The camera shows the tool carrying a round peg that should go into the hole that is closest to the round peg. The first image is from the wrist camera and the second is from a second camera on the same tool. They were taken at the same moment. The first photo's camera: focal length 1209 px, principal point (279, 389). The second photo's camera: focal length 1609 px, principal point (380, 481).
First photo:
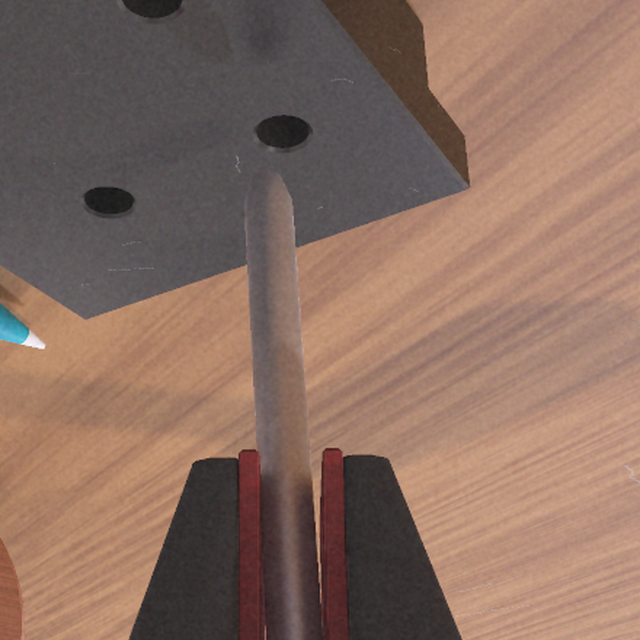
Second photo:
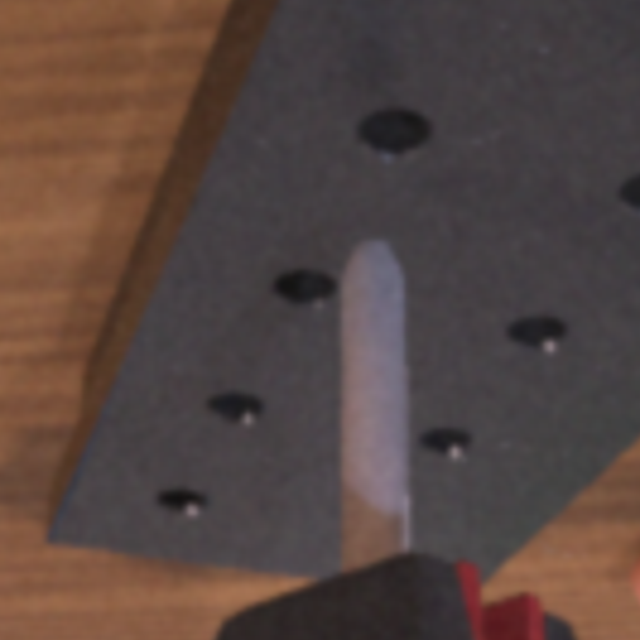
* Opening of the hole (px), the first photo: (282, 134)
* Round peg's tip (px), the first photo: (266, 178)
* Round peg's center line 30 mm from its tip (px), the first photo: (286, 507)
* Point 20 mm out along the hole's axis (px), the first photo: (288, 325)
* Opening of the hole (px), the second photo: (394, 135)
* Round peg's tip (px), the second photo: (372, 251)
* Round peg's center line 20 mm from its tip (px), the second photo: (374, 509)
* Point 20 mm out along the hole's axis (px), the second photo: (399, 388)
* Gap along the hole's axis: 7 mm
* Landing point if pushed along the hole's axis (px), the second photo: (371, 165)
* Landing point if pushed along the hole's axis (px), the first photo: (265, 111)

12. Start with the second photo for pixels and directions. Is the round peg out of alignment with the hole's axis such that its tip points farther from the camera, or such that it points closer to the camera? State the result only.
Farther

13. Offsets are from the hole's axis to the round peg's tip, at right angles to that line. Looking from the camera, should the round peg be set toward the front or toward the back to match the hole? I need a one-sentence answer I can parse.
It should be set toward the front.

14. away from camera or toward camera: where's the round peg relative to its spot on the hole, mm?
away from camera, 3 mm

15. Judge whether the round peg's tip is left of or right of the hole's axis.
Left

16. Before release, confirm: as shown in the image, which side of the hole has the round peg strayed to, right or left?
Left
